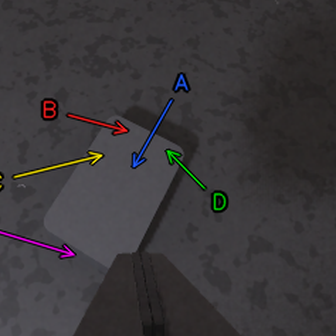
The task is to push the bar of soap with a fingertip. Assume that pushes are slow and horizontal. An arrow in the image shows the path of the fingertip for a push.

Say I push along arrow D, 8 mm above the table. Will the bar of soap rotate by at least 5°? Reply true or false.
true
